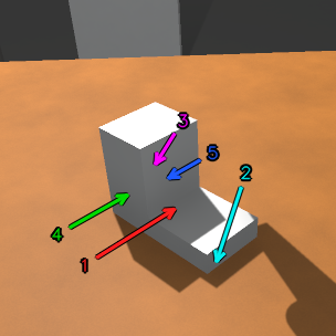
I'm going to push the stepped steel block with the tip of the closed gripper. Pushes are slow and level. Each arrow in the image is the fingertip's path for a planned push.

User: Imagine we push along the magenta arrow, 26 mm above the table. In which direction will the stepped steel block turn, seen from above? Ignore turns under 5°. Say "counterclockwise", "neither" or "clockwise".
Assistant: counterclockwise
